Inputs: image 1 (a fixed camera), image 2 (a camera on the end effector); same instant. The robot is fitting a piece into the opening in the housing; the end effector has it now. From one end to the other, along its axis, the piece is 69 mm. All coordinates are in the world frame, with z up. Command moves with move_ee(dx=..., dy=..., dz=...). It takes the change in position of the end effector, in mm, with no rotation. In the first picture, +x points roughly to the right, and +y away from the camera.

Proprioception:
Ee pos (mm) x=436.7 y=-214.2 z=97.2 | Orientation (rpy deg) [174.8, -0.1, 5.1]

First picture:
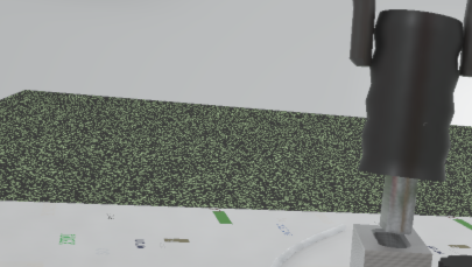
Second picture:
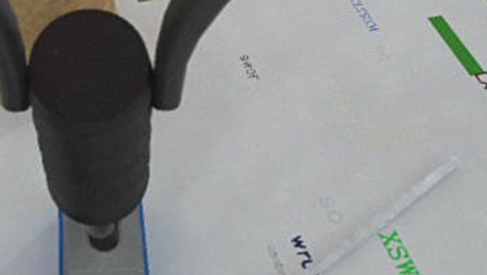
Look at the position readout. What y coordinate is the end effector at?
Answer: -214.2 mm
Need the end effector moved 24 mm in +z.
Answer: move_ee(dx=0.0, dy=0.0, dz=24.0)
